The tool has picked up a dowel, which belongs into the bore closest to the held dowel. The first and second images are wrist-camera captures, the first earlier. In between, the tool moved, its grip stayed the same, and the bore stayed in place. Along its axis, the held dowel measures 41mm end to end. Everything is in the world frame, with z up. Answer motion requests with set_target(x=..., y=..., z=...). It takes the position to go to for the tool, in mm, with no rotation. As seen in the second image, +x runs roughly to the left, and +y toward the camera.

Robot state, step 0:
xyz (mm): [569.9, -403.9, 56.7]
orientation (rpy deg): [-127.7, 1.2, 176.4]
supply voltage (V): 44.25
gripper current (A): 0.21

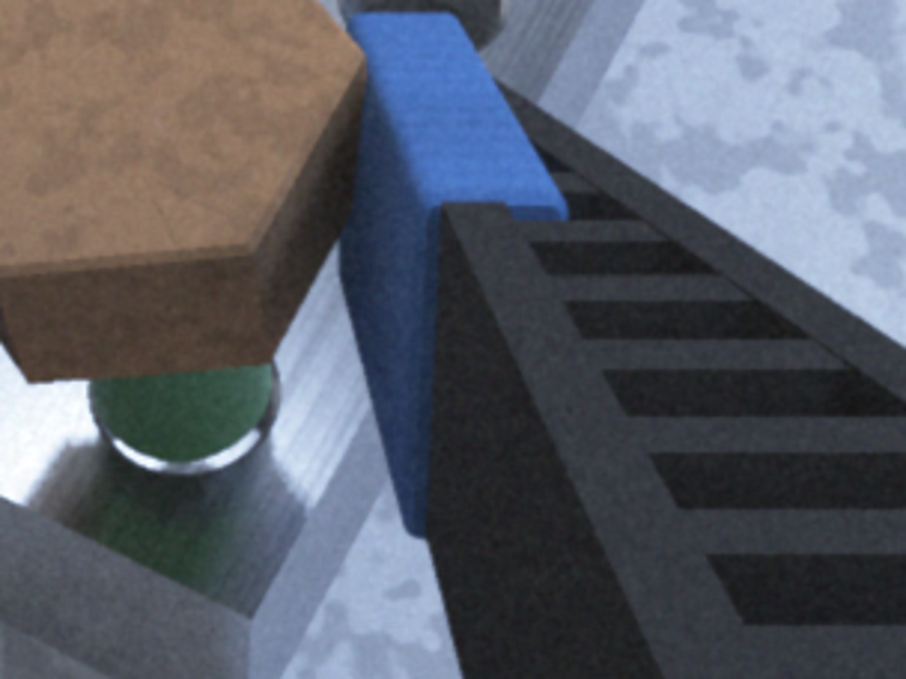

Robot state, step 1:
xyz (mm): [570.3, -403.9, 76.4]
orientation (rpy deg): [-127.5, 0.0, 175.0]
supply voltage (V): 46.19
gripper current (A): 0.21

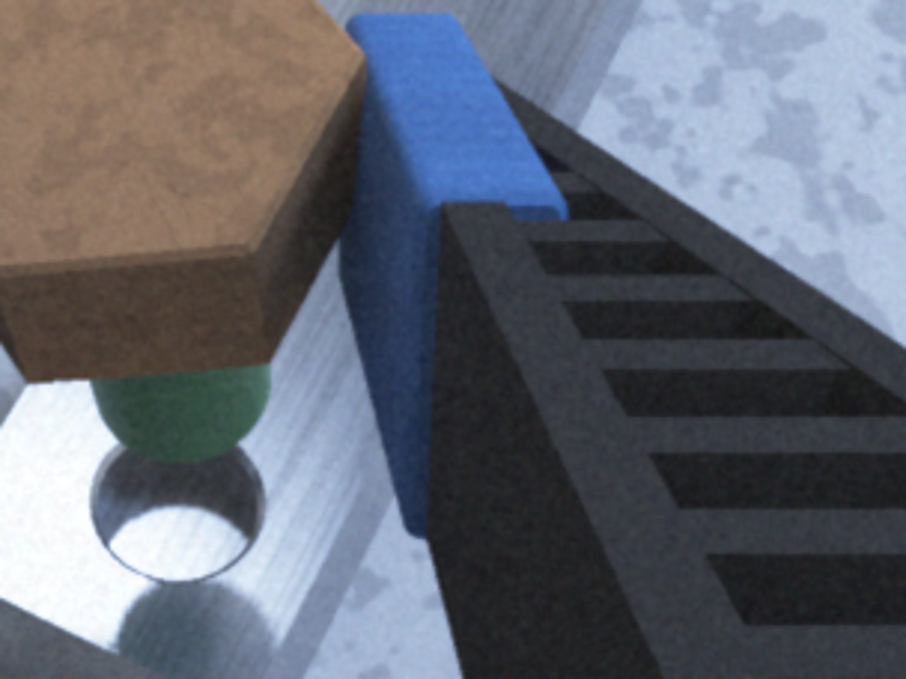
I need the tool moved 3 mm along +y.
set_target(x=570.3, y=-400.9, z=76.4)

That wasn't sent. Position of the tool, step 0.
[569.9, -403.9, 56.7]

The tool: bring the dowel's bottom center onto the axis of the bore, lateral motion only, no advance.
set_target(x=570.0, y=-406.2, z=76.4)
